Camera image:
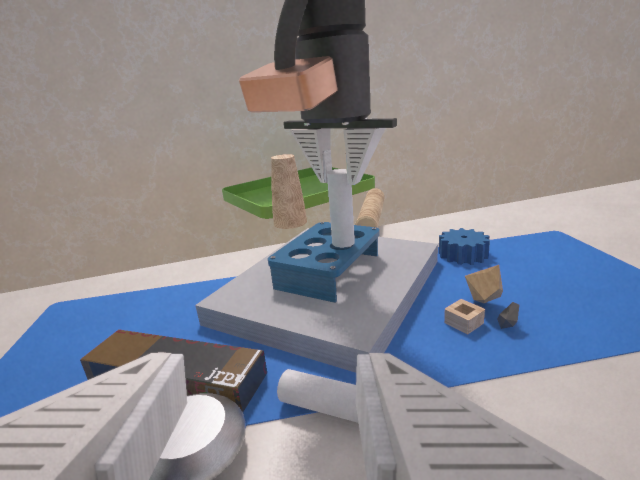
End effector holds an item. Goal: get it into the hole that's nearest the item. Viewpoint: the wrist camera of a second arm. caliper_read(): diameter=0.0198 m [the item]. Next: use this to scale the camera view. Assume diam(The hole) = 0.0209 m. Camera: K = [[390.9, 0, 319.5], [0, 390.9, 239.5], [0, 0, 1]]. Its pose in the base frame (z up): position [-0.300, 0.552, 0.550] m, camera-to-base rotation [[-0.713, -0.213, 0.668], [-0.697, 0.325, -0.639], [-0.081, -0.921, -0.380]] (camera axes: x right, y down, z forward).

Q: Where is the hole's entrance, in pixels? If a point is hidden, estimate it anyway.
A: [341, 245]

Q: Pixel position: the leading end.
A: [343, 243]

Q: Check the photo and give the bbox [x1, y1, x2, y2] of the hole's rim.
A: [329, 240, 353, 250]

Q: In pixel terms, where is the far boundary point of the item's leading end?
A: [343, 239]

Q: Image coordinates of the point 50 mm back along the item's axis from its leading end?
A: [340, 189]

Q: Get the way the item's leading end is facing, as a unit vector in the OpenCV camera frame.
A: [0.08, 0.92, 0.38]

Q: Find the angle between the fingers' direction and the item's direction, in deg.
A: 0.0 degrees

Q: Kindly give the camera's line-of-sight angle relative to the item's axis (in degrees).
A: 66.8 degrees

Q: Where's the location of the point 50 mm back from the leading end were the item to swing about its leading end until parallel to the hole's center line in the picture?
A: [340, 189]

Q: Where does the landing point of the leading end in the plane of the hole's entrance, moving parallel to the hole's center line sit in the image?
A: [343, 245]

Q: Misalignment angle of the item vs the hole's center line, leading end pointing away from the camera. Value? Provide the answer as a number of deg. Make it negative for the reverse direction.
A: 0.0

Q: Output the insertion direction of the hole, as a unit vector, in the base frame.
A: [0.00, 0.00, -1.00]

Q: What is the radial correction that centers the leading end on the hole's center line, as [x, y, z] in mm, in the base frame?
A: [2.3, 0.5, 0.0]

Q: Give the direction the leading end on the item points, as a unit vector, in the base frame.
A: [0.00, 0.00, -1.00]

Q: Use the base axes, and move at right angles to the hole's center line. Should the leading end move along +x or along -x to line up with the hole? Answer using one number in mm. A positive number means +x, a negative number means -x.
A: 2

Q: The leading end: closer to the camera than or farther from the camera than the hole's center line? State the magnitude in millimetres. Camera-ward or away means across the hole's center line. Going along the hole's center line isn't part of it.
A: Unclear from this view: somewhere between 9 mm closer and 1 mm farther. I'd look again from closer, or from another side.
